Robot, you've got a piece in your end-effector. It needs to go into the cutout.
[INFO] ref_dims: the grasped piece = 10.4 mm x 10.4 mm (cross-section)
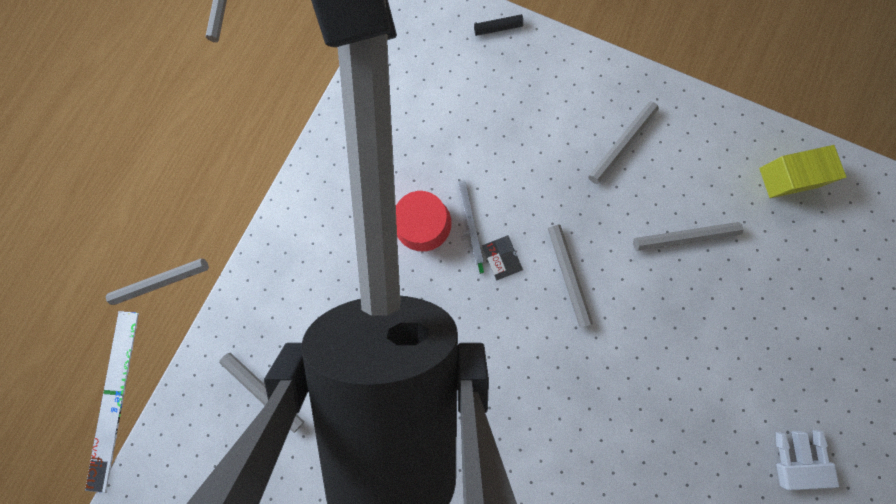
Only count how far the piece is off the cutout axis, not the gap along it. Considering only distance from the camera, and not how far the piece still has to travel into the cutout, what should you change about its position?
Move it closer to the camera
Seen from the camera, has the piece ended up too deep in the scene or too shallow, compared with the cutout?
Too deep
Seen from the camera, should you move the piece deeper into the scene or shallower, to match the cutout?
Shallower
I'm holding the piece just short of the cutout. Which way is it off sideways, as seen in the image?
Left.
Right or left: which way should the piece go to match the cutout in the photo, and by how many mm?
Right, 7.0 mm
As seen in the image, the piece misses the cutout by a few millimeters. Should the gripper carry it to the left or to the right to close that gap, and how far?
To the right, 7.0 mm
